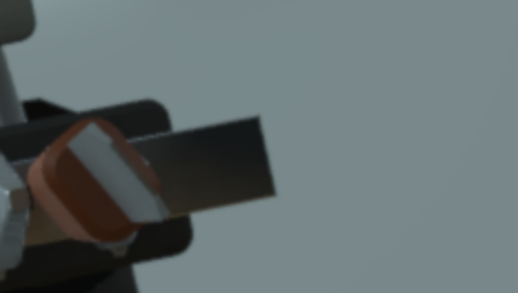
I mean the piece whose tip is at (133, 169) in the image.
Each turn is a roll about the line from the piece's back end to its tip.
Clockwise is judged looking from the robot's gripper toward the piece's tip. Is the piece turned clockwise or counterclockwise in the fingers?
clockwise
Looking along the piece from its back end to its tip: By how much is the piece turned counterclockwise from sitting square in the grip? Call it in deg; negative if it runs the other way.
-30
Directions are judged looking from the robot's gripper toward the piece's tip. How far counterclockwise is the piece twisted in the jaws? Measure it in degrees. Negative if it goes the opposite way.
-30
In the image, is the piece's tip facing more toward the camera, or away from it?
toward
